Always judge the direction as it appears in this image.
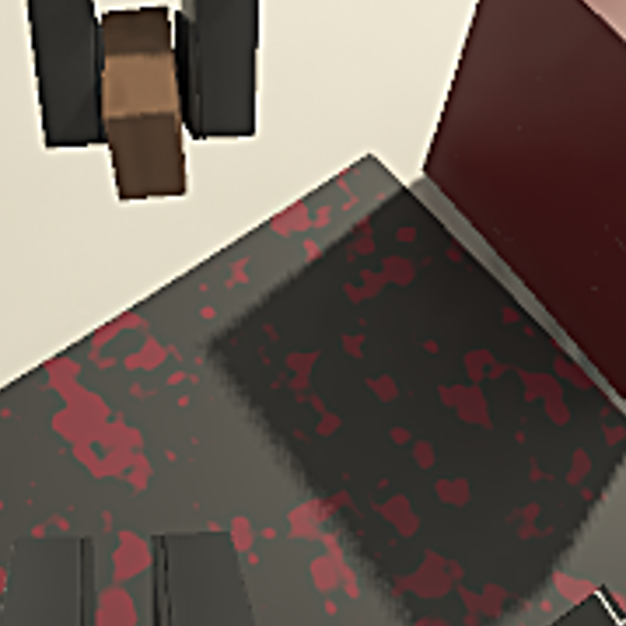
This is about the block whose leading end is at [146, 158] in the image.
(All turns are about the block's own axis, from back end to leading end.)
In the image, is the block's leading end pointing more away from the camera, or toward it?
toward
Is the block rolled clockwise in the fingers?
no
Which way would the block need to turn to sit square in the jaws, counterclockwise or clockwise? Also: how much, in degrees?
clockwise, 7.3°
